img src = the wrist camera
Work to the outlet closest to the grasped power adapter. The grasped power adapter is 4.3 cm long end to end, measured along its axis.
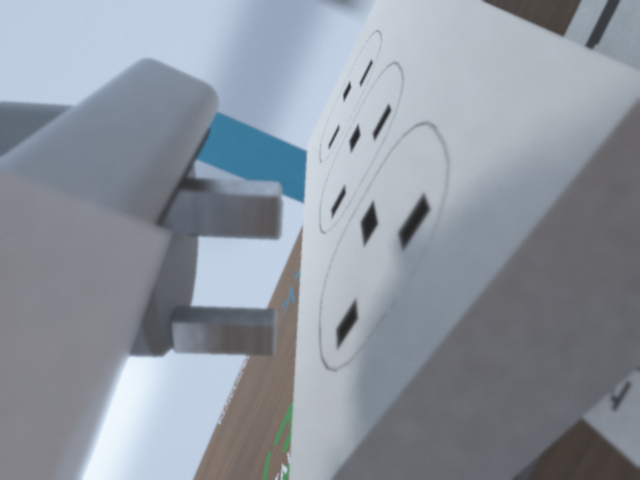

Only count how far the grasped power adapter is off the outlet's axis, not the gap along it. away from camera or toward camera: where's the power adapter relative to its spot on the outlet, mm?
toward camera, 3.1 mm
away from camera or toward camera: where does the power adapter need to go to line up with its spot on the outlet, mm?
away from camera, 3.1 mm
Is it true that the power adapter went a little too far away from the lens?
No
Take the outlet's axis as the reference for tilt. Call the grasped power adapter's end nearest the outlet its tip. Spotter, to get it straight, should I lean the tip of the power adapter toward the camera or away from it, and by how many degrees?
Away from the camera, 9°
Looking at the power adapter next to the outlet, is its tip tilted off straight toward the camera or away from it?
Its tip is tilted off toward the camera.
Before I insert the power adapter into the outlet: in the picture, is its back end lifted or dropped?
Dropped
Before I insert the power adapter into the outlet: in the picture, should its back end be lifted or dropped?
Lifted
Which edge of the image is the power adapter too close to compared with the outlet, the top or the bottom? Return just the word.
bottom
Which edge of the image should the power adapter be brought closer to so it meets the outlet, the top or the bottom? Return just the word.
top
